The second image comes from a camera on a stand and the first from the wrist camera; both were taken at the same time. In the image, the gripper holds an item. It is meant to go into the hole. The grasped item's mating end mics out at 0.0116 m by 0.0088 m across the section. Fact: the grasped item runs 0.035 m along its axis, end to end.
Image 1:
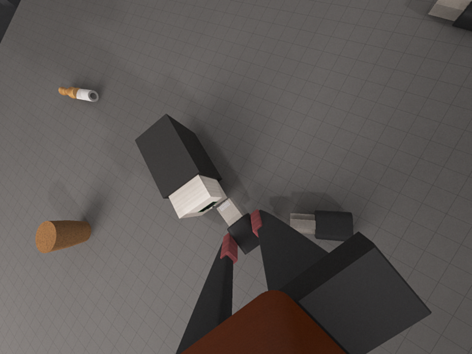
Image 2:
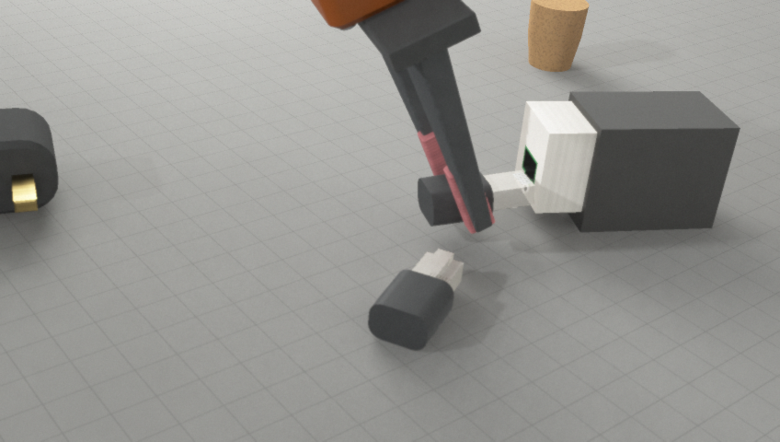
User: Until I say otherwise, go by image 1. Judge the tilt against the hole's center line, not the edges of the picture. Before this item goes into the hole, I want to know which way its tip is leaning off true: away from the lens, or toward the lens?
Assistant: Toward the lens
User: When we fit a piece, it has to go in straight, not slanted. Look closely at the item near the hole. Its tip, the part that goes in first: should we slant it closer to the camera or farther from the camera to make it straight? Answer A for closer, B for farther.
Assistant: B
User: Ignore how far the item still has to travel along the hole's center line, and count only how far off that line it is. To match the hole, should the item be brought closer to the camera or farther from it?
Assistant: Farther
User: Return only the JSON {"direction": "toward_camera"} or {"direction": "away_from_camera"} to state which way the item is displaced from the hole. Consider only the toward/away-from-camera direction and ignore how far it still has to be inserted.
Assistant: {"direction": "toward_camera"}
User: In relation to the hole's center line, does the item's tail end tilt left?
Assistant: No
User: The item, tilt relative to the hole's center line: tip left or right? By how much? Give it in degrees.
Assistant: 6 degrees left
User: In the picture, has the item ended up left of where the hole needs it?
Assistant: No
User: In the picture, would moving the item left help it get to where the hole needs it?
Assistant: Yes
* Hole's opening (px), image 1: [207, 206]
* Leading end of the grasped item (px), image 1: [224, 202]
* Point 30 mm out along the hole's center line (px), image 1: [229, 246]
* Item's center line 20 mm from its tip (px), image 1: [242, 226]
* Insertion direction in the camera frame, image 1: [-0.51, -0.82, 0.26]
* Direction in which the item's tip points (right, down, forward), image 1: [-0.60, -0.78, 0.19]
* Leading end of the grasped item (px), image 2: [528, 186]
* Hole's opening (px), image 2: [529, 165]
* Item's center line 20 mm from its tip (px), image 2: [469, 195]
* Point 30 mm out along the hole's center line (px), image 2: [442, 166]
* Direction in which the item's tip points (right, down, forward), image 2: [0.96, -0.15, 0.23]
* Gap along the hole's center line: 3.6 mm
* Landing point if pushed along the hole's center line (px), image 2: [539, 186]
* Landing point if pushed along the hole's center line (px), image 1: [221, 198]
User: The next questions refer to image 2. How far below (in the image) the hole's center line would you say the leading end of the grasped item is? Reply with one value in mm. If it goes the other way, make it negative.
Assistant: 7.0
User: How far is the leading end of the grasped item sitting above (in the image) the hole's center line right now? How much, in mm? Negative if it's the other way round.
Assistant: -7.0
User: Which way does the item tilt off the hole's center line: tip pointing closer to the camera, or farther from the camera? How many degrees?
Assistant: 2 degrees farther
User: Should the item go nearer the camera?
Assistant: No
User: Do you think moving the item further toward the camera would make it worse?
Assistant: Yes
